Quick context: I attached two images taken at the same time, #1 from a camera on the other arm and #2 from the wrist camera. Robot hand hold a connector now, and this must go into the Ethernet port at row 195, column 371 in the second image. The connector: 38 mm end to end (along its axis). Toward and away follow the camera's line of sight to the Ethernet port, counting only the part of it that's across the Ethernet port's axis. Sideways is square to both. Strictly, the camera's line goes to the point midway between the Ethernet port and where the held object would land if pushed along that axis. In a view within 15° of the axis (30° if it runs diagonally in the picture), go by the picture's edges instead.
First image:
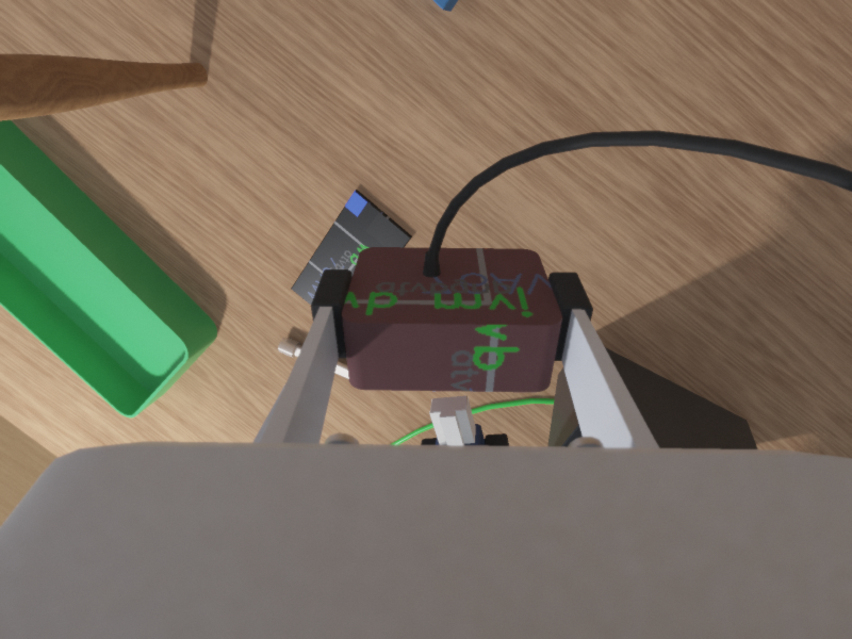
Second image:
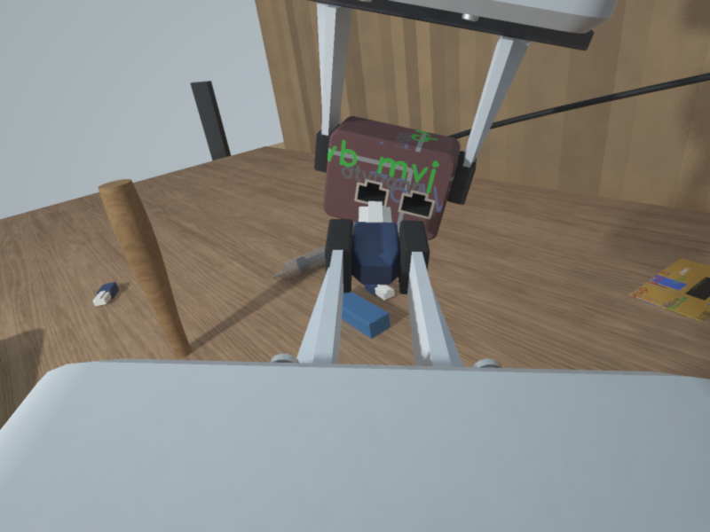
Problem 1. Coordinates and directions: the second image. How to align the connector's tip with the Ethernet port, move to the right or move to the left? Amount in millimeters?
Left, 4.5 mm
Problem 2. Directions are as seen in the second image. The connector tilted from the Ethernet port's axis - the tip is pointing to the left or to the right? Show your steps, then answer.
Tip at [374, 214]
30 mm back along its center line: [375, 260]
If it were straight, that would be at [353, 257]
The difference has a component of 21.0 px to the right
At about 3.14 px/mm, that's 21.0 / 3.14 = 6.7 mm
Its tail end leans asin(6.7 / 30) = 13° that way, so its tip points to the left
Answer: Left
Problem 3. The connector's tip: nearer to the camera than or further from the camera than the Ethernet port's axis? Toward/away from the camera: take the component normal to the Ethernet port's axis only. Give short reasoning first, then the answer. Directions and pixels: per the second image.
The second image: tip at [374, 214], Ethernet port at [371, 195]
The first image: tip at [448, 403], Ethernet port at [431, 338]
Let g be the gap along the axis, d the offset away from the second image's camera, and s the offset to the right in the second image
s ≈ 4.5 mm
In the second image it looks 5.6 mm out along the axis: 0.47 g + 0.88 d - 0.02 s = 5.6
In the first image it looks 20.5 mm out along the axis: 0.81 g - 0.57 d - 0.15 s = 20.5
Solving: g = 22.3 mm, d = -5.4 mm
Answer: Nearer
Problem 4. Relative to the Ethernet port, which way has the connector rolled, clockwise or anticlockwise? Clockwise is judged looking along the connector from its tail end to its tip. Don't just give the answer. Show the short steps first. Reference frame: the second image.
Across its tip, its midline runs from [359, 213] to [389, 214]
Matched to the Ethernet port, that would run from [359, 212] to [389, 216]
So it's rolled about 7° anticlockwise
Answer: Anticlockwise
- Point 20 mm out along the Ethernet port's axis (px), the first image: [430, 388]
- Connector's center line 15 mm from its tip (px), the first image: [458, 436]
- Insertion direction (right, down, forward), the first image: [0.01, -0.84, -0.55]
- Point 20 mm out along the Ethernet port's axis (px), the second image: [359, 217]
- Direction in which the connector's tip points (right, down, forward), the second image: [0.02, -0.58, 0.81]
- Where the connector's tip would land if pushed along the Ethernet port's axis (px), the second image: [386, 189]
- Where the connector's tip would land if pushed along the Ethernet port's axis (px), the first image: [450, 346]
